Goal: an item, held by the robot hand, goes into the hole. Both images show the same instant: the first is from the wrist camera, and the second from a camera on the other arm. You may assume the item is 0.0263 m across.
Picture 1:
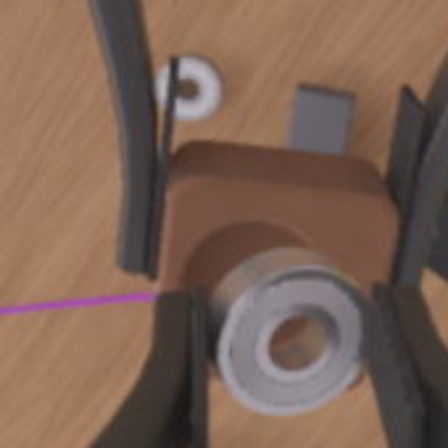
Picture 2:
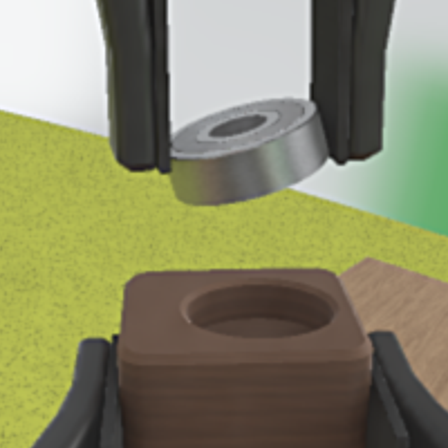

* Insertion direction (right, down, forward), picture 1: [-0.01, -0.48, 0.88]
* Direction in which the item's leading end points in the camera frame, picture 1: [-0.28, -0.44, 0.85]
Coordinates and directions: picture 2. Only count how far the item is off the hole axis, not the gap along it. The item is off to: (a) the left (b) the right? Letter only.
a
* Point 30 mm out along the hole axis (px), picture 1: (260, 370)
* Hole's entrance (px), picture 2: (259, 306)
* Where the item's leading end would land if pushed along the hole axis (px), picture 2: (250, 323)
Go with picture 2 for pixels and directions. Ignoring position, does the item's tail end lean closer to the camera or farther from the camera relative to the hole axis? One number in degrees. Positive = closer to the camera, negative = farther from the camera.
5
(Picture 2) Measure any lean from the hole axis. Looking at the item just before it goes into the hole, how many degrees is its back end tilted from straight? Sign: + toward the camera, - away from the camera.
+5°
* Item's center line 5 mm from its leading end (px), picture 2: (242, 143)
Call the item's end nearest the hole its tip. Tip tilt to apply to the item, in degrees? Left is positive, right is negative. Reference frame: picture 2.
+15°
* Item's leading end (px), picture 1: (280, 322)
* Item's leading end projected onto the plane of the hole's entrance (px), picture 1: (271, 253)
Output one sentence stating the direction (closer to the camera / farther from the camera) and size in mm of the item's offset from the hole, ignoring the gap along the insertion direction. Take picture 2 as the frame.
The item is 7.8 mm closer to the camera.
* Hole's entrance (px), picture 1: (253, 289)
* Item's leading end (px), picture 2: (251, 171)
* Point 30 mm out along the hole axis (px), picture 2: (260, 143)
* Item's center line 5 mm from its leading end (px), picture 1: (290, 335)
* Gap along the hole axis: 27.0 mm
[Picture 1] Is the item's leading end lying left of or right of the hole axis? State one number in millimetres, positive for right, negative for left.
4.0
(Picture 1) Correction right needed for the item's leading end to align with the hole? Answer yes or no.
No
